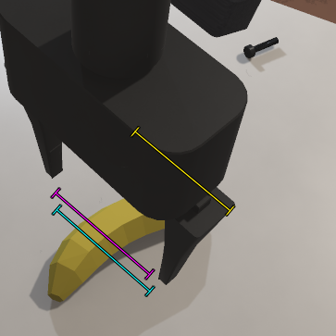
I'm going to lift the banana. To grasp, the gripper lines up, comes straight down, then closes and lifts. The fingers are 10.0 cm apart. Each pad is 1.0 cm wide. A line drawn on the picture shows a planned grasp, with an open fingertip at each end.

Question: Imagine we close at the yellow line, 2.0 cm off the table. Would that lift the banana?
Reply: No
